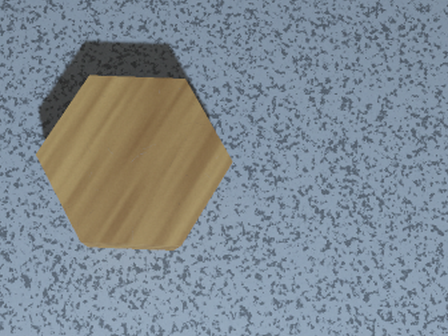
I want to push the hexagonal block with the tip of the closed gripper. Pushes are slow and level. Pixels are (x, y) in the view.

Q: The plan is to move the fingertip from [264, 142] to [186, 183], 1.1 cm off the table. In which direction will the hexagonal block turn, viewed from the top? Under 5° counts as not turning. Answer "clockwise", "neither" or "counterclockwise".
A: clockwise

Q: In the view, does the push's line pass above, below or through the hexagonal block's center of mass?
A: Below it

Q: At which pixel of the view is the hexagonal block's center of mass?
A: [133, 167]

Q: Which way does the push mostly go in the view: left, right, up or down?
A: left
